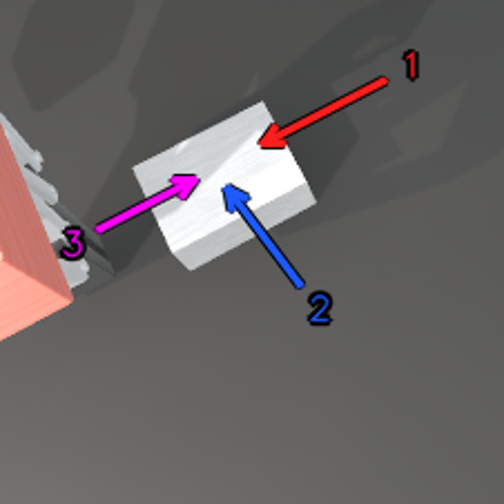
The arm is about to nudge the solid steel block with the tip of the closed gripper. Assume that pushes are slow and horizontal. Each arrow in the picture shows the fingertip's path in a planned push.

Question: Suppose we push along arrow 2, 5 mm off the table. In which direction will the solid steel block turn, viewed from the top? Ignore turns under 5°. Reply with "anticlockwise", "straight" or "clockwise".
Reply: straight
